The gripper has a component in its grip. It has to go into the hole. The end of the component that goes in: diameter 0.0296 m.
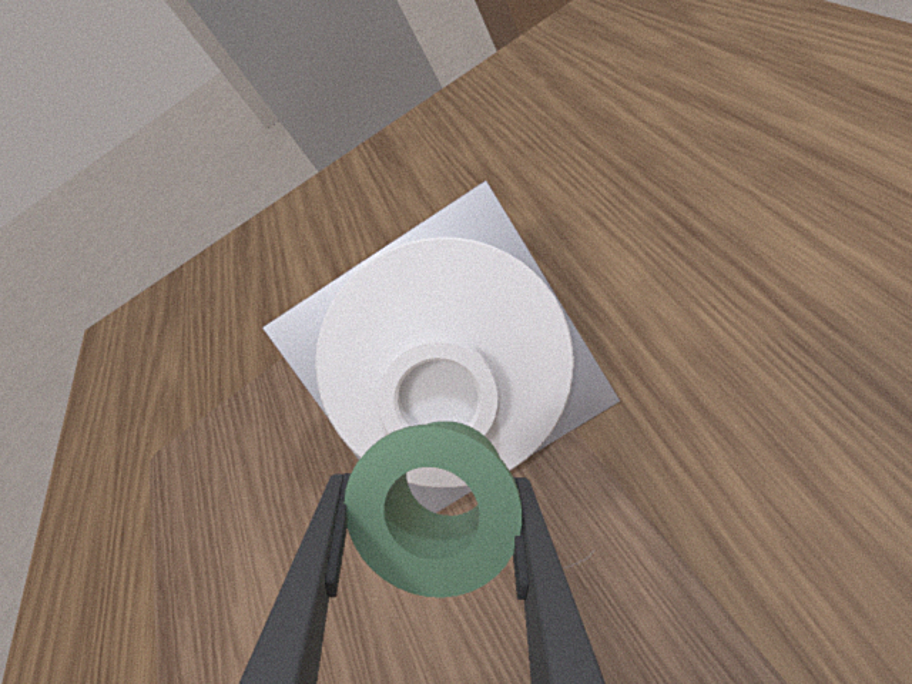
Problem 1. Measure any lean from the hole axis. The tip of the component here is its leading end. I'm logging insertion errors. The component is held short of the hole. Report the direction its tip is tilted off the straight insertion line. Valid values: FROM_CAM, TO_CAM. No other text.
FROM_CAM
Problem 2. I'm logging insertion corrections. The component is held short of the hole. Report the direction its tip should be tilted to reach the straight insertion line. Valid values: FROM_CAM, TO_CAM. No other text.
TO_CAM
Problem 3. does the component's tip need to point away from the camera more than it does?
no
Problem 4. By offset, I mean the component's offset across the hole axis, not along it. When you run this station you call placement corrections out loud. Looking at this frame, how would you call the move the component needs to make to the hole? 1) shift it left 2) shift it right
1
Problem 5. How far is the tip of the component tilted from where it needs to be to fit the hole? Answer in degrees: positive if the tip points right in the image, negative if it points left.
+10°
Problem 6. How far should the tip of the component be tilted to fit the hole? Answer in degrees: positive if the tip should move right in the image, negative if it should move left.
-10°
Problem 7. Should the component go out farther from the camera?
Yes
